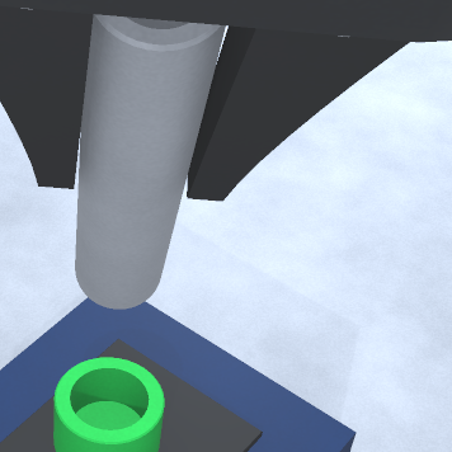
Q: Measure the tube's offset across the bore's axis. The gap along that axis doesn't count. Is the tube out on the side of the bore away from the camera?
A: Yes

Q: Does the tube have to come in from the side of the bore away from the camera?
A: Yes

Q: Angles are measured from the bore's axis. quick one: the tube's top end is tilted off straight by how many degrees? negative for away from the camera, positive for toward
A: +25°

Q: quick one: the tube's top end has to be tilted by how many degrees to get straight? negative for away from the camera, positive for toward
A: -25°

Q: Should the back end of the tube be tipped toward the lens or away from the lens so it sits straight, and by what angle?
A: Away from the lens, 25°

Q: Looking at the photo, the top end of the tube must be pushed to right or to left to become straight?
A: left
